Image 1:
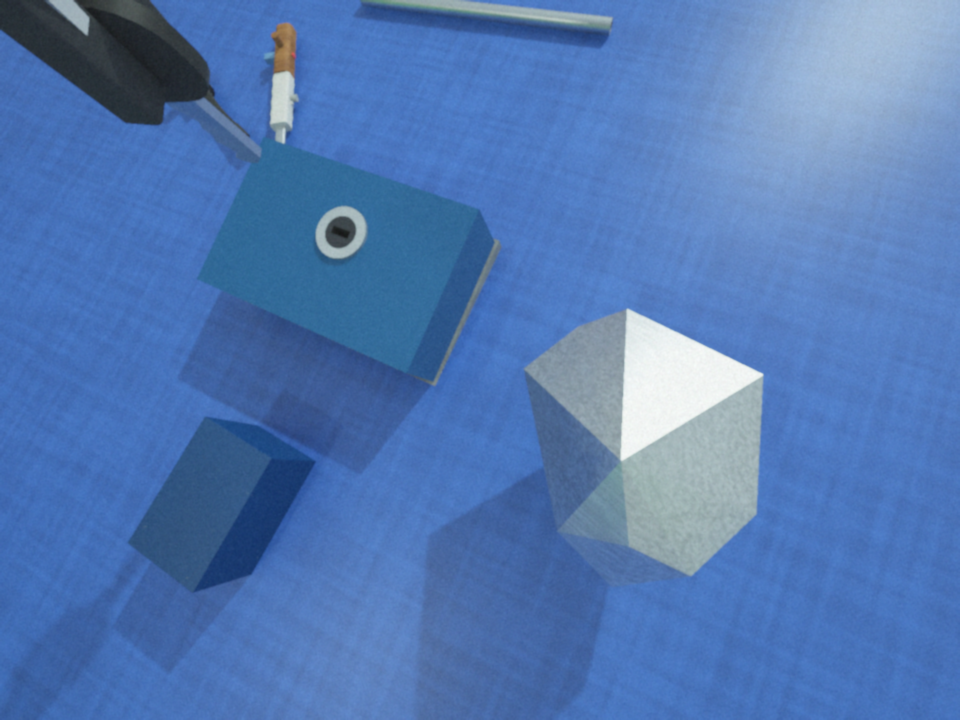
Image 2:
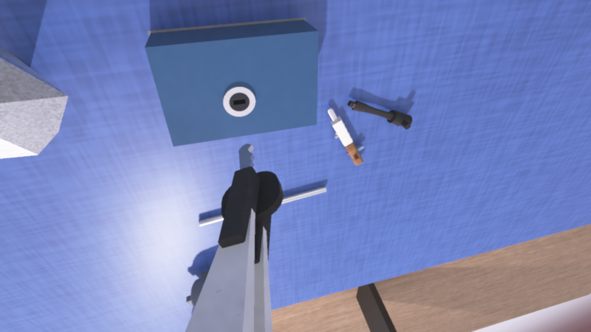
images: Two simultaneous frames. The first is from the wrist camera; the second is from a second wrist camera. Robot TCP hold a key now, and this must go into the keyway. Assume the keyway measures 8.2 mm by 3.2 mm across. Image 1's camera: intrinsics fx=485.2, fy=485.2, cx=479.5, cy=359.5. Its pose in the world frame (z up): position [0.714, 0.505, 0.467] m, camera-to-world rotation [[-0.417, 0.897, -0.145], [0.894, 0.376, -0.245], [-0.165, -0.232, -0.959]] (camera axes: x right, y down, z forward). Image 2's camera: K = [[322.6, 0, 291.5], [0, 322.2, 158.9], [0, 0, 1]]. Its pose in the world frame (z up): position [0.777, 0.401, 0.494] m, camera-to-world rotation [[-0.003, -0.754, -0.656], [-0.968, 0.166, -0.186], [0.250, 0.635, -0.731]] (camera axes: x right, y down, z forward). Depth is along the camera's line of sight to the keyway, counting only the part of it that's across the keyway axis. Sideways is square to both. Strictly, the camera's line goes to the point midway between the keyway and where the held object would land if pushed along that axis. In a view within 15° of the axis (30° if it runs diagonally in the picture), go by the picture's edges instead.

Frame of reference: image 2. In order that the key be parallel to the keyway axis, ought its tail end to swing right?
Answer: yes
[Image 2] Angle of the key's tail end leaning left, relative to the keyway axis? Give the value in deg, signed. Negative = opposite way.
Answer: 4.3
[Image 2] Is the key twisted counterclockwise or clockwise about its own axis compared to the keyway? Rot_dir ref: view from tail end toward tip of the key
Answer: counterclockwise
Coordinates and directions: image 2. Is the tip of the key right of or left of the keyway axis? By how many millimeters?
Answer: 3.1 mm left
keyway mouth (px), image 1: (340, 232)
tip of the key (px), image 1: (254, 158)
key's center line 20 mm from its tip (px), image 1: (205, 118)
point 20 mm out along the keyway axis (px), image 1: (313, 210)
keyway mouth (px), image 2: (239, 102)
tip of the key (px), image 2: (246, 146)
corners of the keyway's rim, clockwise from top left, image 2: (233, 100), (245, 99), (245, 103), (233, 105)
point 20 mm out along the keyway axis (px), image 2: (243, 115)
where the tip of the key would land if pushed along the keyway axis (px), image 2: (234, 102)
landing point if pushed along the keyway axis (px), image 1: (346, 234)
